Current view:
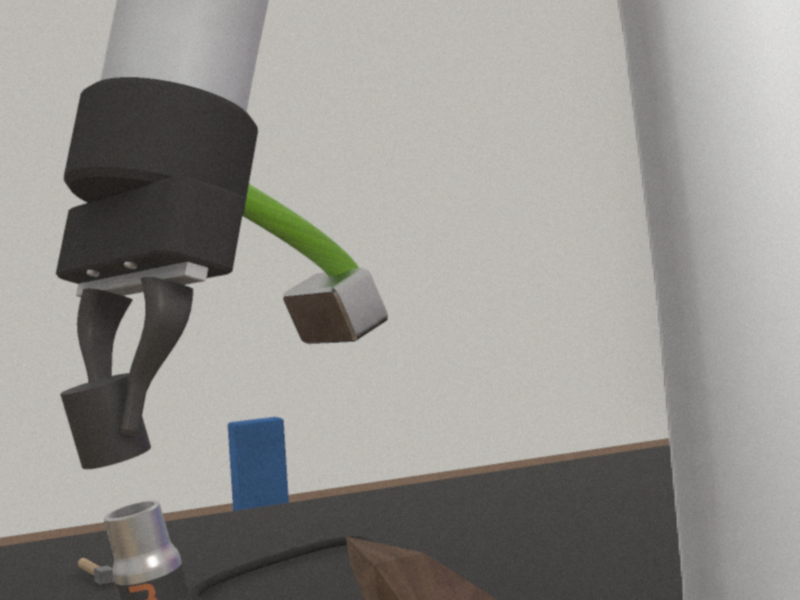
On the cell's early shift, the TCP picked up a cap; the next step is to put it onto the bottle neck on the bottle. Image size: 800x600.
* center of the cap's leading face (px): (116, 458)
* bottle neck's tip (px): (131, 509)
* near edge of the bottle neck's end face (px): (132, 515)
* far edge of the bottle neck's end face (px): (129, 504)
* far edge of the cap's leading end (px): (115, 452)
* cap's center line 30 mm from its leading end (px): (95, 386)
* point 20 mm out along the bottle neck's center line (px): (118, 462)
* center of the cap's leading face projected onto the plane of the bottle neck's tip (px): (131, 509)
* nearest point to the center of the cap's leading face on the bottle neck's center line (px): (117, 458)
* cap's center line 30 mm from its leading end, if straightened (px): (97, 386)

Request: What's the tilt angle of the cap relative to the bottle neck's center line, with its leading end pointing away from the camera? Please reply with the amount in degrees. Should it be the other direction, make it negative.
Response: -1

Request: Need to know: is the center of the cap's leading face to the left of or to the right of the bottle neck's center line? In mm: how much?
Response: left, 0.1 mm
